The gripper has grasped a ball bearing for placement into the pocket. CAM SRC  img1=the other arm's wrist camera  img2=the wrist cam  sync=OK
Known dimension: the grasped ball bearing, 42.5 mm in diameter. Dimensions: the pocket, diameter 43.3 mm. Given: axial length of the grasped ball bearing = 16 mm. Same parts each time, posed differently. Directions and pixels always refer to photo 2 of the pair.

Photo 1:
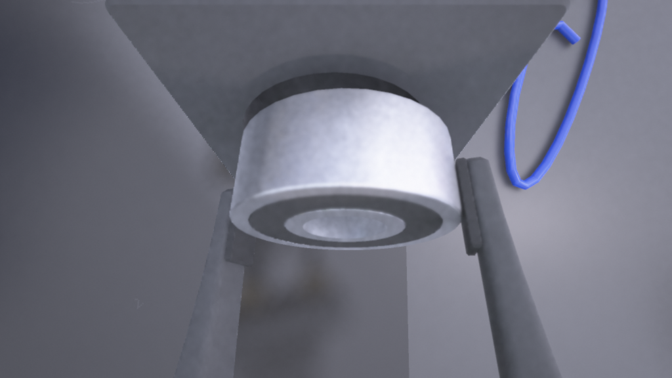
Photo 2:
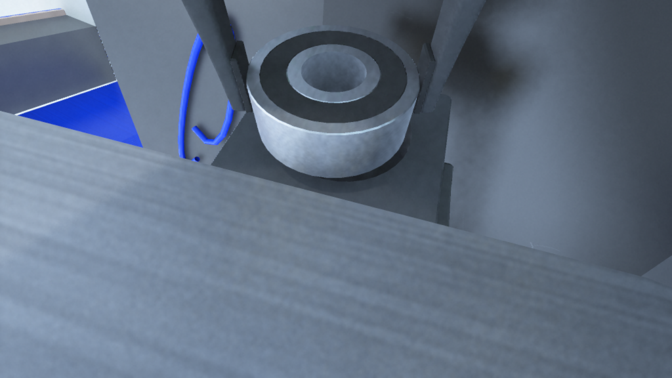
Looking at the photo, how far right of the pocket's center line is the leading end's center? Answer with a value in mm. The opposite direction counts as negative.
-3.6
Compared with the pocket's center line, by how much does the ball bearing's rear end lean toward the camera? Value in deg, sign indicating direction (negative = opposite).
0
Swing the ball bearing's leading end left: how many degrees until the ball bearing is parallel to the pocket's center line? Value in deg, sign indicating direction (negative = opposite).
-1

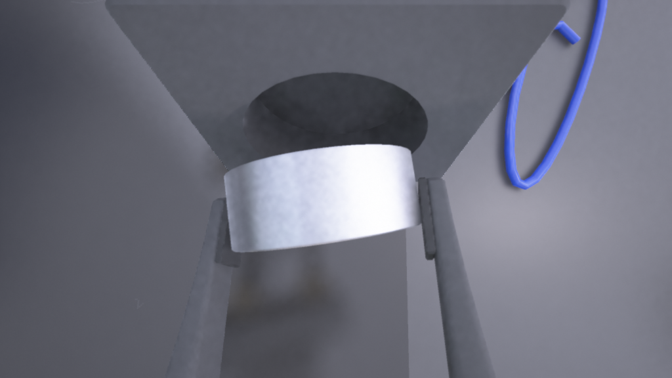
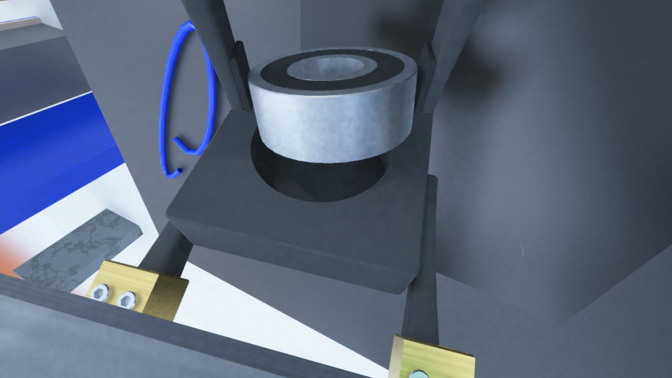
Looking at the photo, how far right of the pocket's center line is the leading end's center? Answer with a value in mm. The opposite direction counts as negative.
4.0
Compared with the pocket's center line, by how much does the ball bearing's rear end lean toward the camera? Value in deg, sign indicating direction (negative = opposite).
-19
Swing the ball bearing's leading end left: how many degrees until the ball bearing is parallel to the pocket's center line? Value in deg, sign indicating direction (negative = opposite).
3

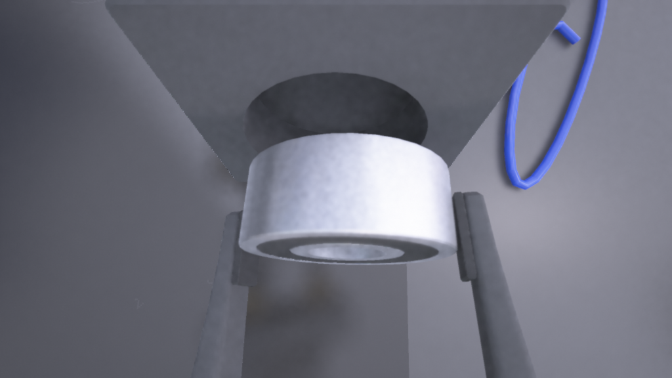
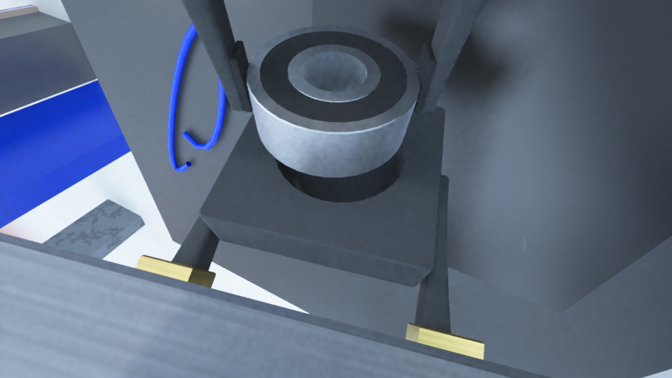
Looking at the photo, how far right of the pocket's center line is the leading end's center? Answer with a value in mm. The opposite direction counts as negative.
-3.0
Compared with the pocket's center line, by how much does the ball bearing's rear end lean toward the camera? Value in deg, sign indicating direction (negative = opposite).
-2
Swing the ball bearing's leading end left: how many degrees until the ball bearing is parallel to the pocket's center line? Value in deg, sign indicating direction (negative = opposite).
-2

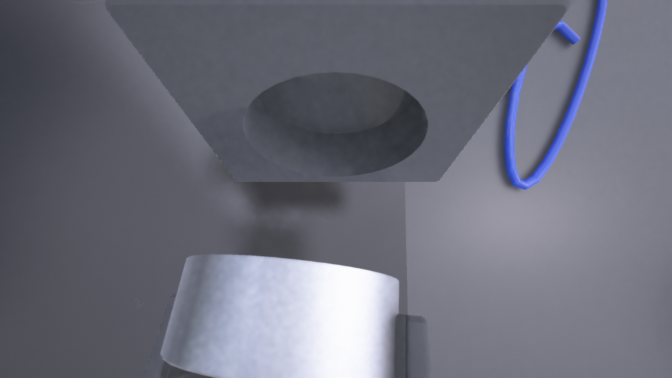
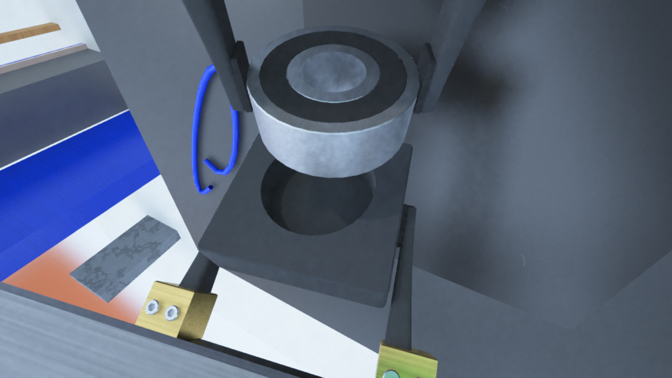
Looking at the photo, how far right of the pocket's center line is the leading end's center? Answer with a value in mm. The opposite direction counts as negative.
8.7
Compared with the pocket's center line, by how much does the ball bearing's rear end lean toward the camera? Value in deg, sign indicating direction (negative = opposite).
1
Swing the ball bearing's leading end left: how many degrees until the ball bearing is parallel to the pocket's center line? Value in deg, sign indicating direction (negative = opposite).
-5

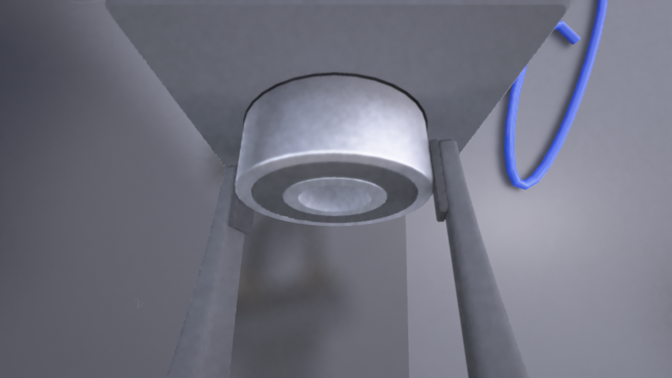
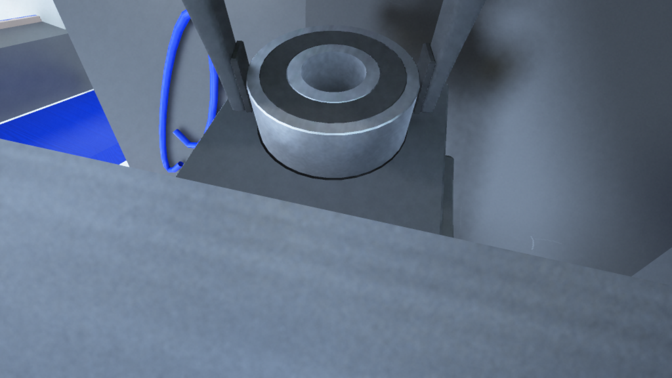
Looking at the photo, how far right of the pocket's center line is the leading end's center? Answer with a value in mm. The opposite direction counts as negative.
0.2
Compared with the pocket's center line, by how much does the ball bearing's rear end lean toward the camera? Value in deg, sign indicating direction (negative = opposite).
0
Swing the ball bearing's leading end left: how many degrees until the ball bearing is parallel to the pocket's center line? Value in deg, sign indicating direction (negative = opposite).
0
